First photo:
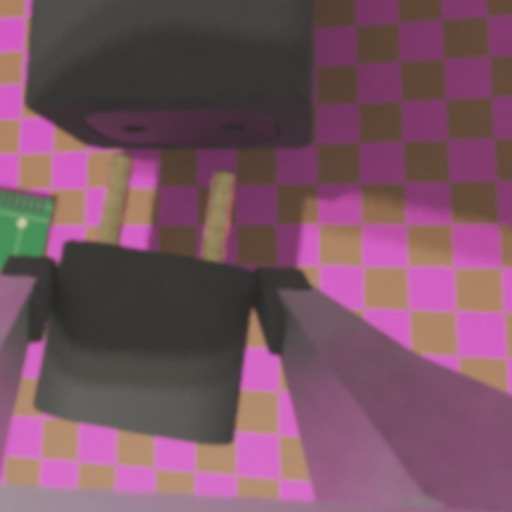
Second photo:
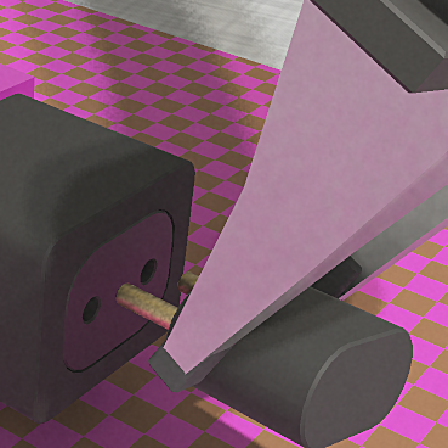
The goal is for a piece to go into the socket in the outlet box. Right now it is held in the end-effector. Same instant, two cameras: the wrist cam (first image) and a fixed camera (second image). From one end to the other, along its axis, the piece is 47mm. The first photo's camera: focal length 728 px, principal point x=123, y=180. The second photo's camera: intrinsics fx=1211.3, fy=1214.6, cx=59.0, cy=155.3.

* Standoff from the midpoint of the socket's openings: 8 mm
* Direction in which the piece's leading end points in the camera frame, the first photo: [0.17, -0.97, 0.18]
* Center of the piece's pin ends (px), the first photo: x=174, y=163
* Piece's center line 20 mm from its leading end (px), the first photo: x=157, y=271
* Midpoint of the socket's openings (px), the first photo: x=182, y=128
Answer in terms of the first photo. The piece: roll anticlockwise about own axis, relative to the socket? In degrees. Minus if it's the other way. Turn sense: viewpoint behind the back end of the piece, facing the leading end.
-15
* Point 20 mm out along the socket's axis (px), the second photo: x=204, y=331
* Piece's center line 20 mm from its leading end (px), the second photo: x=235, y=327
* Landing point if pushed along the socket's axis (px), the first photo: x=175, y=123
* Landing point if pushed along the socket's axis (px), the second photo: x=121, y=271
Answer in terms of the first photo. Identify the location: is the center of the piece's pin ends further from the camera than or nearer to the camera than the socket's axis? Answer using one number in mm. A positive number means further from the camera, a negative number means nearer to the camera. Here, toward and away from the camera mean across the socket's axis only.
-4
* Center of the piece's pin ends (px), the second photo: x=153, y=286
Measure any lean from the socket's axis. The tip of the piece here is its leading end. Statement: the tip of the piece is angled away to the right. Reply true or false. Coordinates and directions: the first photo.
true
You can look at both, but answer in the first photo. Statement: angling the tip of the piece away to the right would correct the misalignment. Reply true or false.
false
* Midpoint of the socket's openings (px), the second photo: x=120, y=290
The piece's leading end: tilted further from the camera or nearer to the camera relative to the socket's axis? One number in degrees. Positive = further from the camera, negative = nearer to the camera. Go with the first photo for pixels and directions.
3
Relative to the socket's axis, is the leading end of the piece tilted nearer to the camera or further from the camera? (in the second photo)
Further
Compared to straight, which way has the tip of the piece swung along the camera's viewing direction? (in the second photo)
Away from the camera
